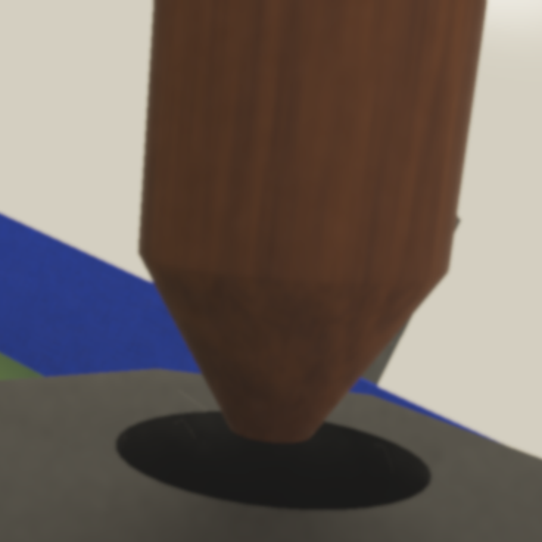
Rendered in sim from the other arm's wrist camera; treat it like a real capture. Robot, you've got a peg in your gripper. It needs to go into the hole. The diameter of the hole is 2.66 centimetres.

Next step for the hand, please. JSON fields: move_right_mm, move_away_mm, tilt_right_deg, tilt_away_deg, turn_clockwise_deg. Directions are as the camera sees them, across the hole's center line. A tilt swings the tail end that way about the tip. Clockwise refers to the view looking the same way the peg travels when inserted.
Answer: {"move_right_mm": 0.0, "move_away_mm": 0.0, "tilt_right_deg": 0, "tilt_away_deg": 0, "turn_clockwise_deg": 0}
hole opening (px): (268,453)
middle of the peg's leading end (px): (270,430)
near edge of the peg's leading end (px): (269,441)
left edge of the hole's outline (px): (117,437)
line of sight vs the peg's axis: 74°
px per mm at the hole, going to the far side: 3.5
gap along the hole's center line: 2.1 mm
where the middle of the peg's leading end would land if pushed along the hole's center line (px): (268,453)
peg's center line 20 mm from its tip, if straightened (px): (294,196)
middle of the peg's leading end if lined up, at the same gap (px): (270,430)
